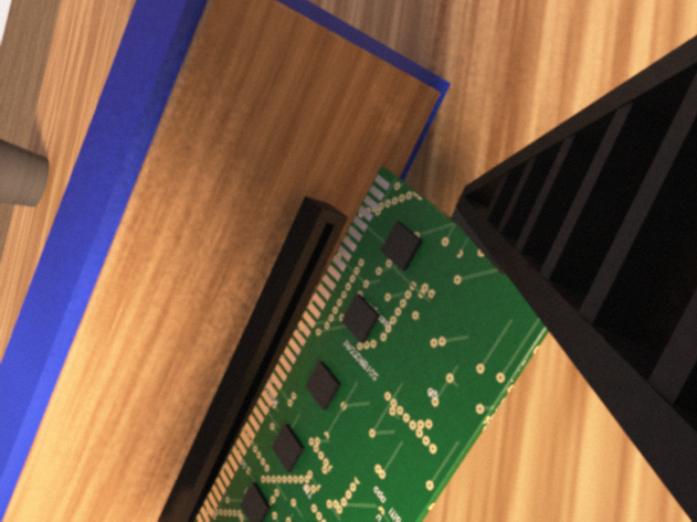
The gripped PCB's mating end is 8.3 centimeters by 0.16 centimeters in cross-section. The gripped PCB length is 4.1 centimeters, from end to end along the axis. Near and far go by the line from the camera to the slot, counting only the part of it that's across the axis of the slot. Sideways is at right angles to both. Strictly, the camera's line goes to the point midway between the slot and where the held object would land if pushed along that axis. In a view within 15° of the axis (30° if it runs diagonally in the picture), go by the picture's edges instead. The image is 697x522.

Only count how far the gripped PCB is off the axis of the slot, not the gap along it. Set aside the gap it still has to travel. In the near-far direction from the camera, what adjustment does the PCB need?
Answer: Move it farther from the camera.
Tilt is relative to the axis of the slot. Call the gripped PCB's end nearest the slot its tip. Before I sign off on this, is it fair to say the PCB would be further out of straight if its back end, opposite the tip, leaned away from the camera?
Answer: Yes
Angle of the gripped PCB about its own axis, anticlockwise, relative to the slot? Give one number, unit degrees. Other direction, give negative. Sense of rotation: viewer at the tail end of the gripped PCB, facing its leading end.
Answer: +2
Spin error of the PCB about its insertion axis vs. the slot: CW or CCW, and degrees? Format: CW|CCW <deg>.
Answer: CCW 2
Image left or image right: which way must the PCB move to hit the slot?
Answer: Image left
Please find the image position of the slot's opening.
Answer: (247, 402)
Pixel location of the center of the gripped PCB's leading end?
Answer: (280, 363)
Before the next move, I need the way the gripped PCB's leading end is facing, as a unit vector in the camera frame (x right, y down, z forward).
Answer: [-0.54, -0.52, 0.66]
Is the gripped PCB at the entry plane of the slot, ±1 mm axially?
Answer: No
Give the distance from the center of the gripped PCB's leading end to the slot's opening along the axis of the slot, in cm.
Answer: 1.1
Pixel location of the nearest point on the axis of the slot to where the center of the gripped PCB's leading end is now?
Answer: (269, 434)
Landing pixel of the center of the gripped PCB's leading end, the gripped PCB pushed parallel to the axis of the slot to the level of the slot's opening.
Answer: (255, 333)
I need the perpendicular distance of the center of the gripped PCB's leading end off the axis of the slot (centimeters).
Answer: 1.7
